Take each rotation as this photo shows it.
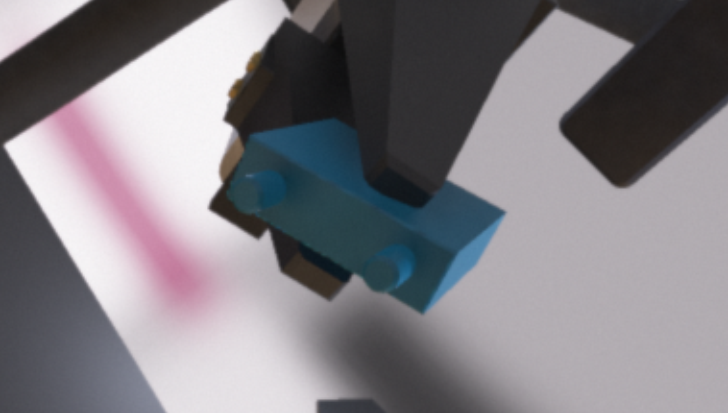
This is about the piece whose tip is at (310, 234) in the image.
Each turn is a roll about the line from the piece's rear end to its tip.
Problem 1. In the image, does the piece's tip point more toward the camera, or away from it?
Toward
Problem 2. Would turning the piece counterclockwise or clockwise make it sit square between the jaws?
Clockwise
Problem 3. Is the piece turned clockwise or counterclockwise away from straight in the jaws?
Counterclockwise
